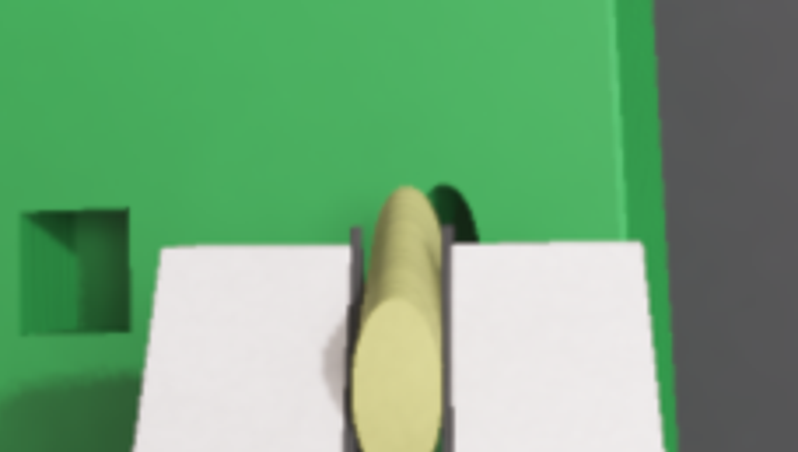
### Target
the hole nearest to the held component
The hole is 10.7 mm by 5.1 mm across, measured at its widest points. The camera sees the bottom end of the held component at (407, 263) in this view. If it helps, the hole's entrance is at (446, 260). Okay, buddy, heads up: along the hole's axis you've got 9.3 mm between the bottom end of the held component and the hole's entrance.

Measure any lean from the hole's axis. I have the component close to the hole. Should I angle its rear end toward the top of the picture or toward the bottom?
Top
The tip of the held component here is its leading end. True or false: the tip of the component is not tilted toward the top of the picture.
False
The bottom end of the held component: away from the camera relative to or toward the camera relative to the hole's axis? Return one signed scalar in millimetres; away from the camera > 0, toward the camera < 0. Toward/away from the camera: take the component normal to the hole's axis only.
0.0
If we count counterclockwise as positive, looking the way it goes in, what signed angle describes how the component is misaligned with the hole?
-3°
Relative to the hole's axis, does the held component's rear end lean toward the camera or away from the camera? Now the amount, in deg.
14° toward
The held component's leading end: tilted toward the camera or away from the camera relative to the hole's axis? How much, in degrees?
14° away
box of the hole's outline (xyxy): [411, 184, 481, 336]
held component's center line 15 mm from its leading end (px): (402, 329)
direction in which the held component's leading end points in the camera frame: [0.02, -0.05, 1.00]
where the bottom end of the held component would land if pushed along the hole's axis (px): (446, 260)
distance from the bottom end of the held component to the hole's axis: 0.0 mm
